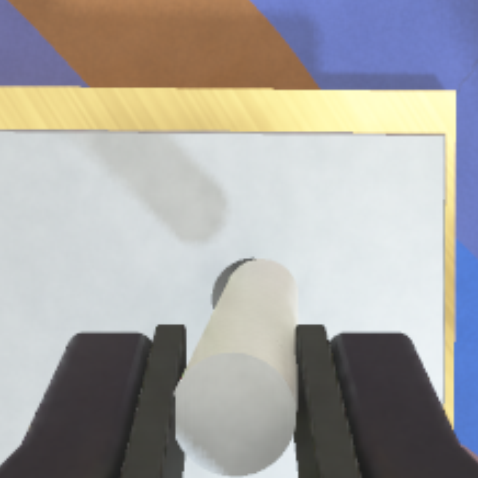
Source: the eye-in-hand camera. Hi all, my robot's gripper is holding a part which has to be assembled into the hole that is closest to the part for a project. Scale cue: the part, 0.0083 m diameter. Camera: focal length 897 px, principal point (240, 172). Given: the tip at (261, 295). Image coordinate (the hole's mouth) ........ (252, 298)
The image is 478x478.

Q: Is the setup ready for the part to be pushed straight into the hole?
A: No. Swing the part's tail end 7° right and 3° up in the image, pivoting on its tip. Shift the part 2.0 mm down in the image. Then slide it straight in.
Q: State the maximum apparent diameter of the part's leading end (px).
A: 73
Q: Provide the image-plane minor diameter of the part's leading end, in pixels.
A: 72
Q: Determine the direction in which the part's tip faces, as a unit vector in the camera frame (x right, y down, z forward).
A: [0.07, -0.05, 1.00]
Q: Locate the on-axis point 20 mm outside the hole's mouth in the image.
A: (264, 324)
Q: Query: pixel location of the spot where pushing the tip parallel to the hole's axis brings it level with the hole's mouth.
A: (254, 283)
